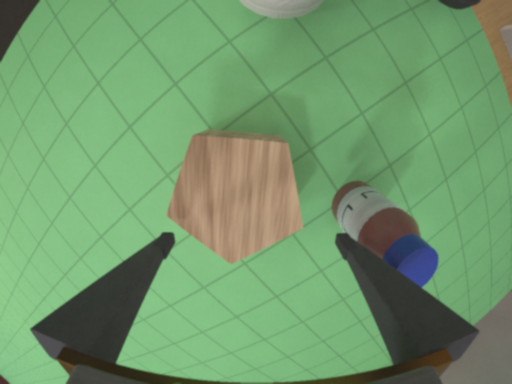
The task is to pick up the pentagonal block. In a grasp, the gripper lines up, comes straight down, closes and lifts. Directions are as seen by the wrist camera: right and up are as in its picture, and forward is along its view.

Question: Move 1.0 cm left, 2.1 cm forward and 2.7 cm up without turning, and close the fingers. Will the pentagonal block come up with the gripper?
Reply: Yes
